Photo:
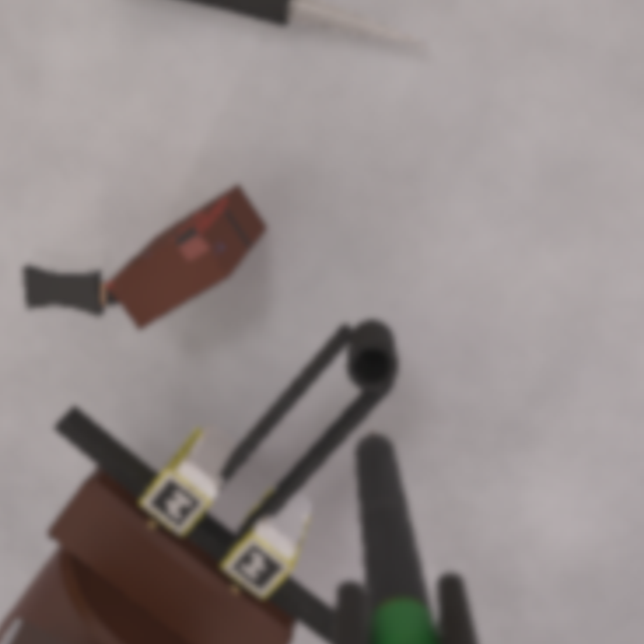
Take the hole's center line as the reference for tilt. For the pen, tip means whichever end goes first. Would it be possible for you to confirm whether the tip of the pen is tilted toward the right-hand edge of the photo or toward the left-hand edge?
It is tilted toward the left-hand edge.

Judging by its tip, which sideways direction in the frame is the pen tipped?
Left

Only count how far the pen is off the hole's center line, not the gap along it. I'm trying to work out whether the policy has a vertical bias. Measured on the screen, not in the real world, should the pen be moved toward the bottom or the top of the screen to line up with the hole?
Top

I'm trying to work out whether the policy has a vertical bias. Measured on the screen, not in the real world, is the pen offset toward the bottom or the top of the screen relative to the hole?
Bottom
